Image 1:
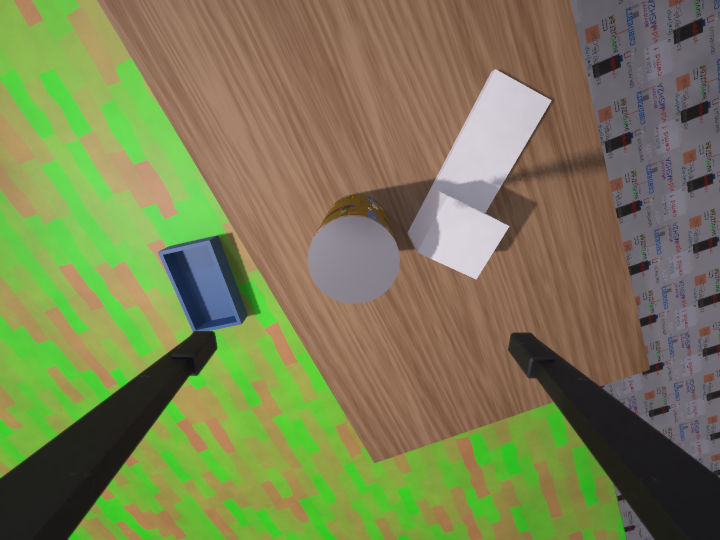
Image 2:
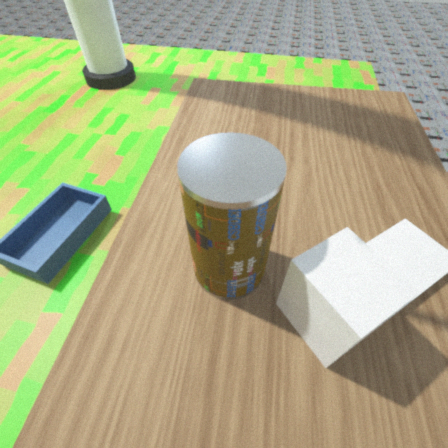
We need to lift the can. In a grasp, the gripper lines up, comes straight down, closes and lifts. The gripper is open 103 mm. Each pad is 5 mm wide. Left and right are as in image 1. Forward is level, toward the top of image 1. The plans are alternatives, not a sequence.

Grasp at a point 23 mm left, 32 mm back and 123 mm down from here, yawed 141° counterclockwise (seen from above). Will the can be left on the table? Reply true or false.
true

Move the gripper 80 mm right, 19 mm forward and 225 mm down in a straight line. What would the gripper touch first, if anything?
The can

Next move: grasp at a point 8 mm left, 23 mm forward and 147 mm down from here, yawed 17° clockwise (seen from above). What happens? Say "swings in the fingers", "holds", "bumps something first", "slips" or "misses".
slips

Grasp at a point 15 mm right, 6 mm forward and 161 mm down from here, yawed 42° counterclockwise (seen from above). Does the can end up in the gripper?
No.

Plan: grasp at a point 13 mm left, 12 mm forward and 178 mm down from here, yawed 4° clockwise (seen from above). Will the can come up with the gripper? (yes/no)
no

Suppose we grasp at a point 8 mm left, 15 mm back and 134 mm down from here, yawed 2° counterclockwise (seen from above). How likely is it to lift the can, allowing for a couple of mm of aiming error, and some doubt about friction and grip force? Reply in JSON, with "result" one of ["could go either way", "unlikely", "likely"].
{"result": "likely"}

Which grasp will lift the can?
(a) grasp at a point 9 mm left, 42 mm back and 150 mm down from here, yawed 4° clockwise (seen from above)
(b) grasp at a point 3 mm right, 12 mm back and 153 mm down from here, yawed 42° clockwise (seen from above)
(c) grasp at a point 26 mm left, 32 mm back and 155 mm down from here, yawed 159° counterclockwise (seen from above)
(b)

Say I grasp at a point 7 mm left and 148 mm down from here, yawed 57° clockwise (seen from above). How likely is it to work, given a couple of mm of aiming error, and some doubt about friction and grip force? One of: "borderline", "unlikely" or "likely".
likely

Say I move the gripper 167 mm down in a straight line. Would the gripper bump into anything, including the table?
No

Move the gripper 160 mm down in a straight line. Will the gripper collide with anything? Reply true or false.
false
